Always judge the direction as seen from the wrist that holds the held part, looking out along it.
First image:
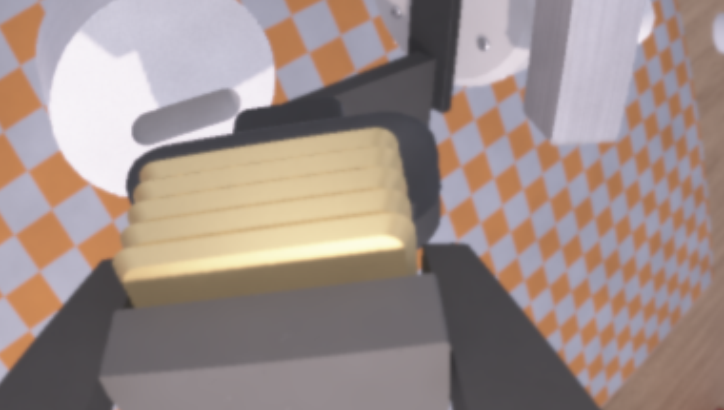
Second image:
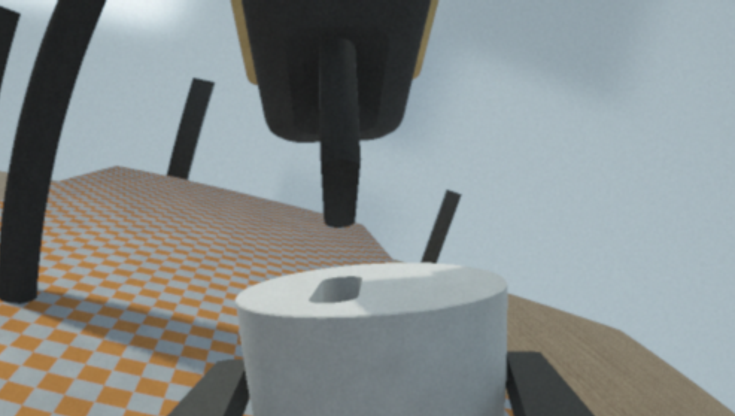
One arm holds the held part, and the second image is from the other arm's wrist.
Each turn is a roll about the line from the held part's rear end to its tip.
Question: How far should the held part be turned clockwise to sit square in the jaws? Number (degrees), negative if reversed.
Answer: 7

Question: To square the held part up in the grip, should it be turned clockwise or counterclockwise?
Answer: clockwise
